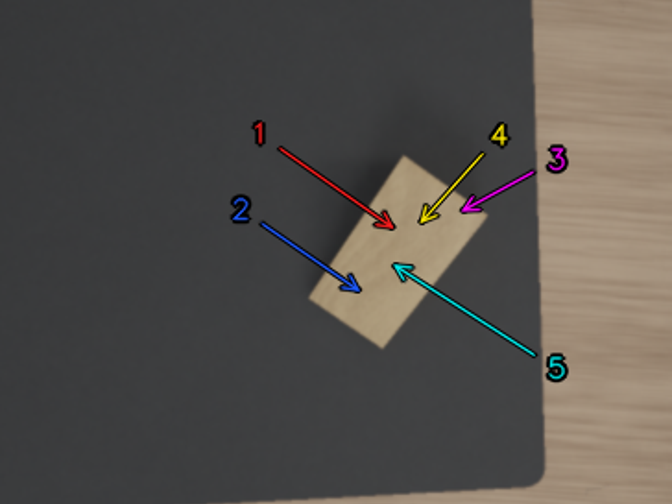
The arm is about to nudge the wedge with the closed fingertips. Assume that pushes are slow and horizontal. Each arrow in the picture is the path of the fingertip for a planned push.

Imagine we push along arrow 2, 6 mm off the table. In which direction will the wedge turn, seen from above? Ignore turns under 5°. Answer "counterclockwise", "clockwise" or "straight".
counterclockwise
